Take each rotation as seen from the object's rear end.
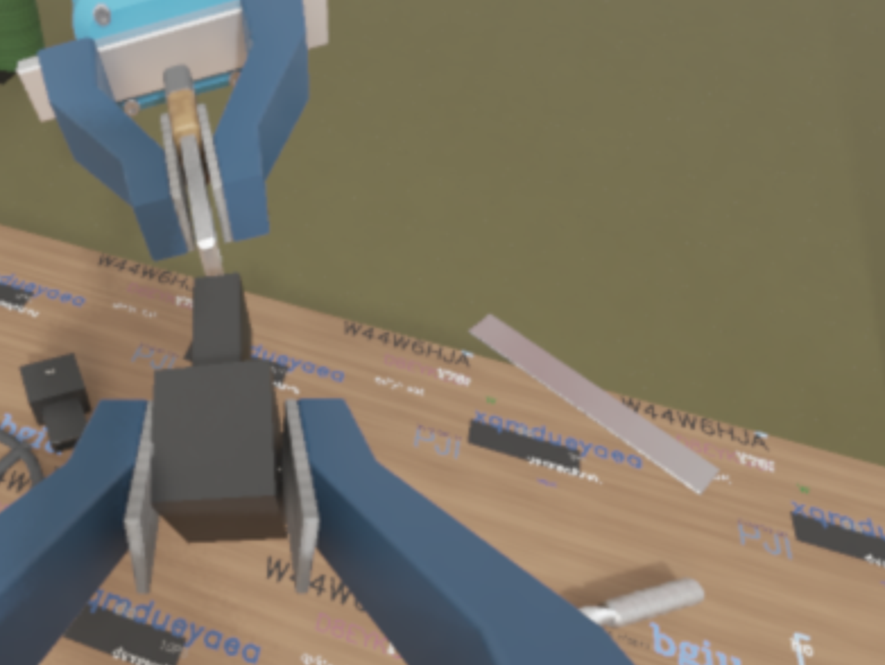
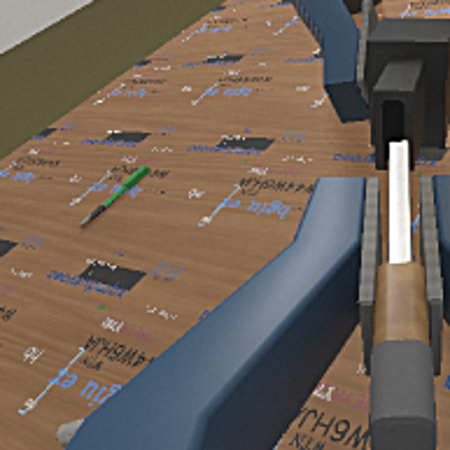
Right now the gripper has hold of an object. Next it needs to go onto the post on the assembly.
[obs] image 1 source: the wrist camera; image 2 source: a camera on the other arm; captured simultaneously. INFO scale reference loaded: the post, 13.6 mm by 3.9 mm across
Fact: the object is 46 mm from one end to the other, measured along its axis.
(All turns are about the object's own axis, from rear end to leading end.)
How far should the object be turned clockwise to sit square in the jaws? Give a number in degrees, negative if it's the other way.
+9.6
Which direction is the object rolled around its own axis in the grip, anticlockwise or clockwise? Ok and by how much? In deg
9.6° anticlockwise
